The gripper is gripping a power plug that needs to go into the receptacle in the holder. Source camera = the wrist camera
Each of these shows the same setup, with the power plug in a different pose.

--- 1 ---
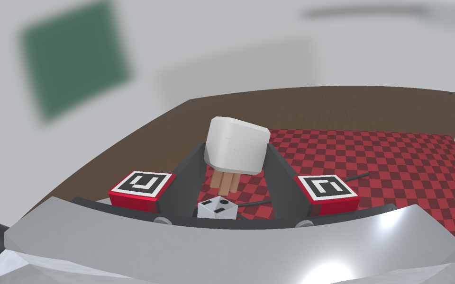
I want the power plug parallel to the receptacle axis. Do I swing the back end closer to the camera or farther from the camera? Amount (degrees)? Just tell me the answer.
closer, 7 degrees
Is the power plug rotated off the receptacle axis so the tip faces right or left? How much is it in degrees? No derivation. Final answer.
left, 7 degrees
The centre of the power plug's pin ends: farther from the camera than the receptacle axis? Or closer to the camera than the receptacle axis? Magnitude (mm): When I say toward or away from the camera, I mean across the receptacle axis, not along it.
closer, 4 mm
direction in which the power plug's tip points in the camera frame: [-0.23, 0.97, 0.05]

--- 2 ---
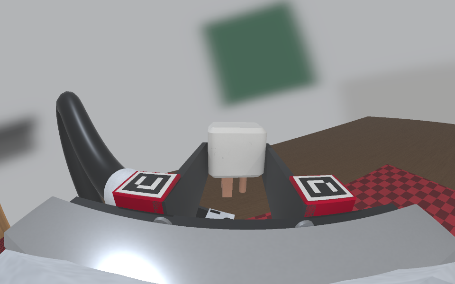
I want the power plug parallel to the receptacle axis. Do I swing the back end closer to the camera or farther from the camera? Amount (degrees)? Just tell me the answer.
closer, 1 degree
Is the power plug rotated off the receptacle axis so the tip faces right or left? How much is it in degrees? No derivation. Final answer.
right, 10 degrees
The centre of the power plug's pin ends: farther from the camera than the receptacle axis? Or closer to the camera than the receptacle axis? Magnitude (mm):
0 mm
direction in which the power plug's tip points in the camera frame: [-0.02, 0.97, 0.26]

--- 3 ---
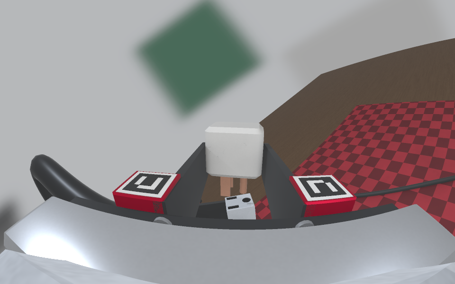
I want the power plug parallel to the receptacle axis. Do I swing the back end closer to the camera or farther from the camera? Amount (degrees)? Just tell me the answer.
0 degrees
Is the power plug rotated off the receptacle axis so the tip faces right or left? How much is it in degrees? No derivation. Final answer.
left, 9 degrees
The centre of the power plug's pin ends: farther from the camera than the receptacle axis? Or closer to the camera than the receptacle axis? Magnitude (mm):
closer, 11 mm
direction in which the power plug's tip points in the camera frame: [0.00, 0.97, 0.26]

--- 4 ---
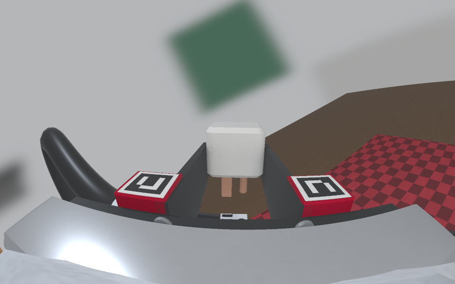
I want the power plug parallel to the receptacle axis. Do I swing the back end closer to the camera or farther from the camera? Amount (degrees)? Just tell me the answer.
0 degrees
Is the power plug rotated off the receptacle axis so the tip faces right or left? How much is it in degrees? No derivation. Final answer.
0 degrees
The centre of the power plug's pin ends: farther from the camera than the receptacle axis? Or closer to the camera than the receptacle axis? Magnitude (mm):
0 mm
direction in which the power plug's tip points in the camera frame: [0.00, 0.97, 0.26]

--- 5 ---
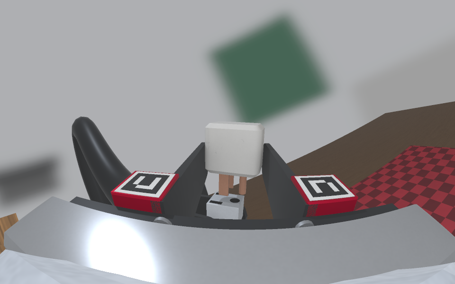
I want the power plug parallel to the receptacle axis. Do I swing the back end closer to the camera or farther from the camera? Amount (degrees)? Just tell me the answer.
0 degrees
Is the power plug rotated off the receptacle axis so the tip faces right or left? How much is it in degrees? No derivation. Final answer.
0 degrees
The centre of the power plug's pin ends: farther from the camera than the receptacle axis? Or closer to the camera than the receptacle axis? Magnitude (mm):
farther, 3 mm
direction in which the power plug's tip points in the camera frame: [-0.03, 0.98, 0.17]

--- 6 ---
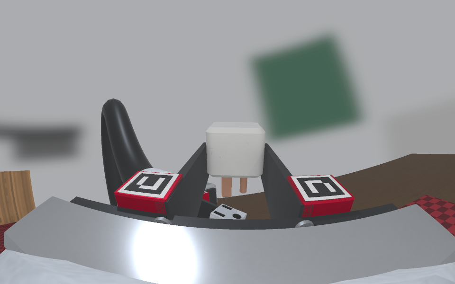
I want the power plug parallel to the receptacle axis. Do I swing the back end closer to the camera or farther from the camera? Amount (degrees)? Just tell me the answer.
farther, 7 degrees
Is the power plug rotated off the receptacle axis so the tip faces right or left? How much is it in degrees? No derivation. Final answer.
right, 11 degrees
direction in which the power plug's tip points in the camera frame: [0.00, 0.97, 0.26]

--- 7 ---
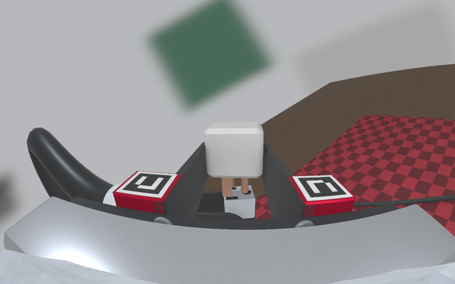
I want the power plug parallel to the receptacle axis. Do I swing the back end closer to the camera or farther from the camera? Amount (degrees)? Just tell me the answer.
closer, 1 degree
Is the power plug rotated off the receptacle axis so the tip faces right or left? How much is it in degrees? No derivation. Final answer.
0 degrees
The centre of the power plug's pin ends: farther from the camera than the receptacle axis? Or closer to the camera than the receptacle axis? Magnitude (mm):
closer, 4 mm
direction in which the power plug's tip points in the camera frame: [0.04, 0.96, 0.27]
